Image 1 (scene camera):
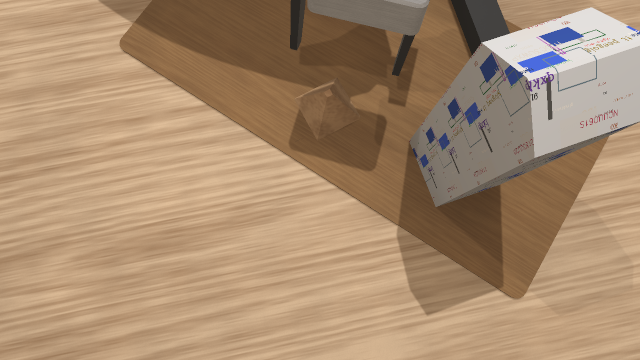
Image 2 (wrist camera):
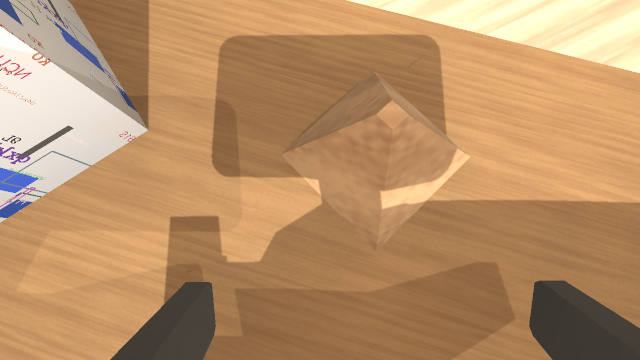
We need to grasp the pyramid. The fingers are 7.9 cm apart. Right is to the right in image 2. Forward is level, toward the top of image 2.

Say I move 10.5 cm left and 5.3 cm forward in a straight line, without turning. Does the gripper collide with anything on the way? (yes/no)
yes
